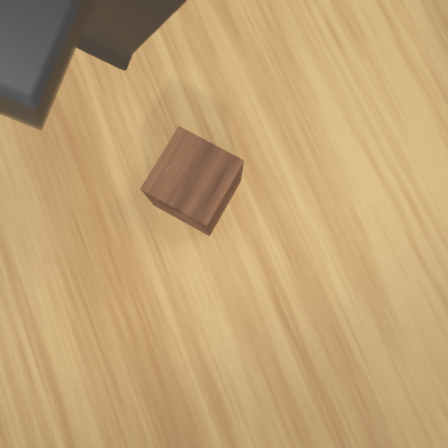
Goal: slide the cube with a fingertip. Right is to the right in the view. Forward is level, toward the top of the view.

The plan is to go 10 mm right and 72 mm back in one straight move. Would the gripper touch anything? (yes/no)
no
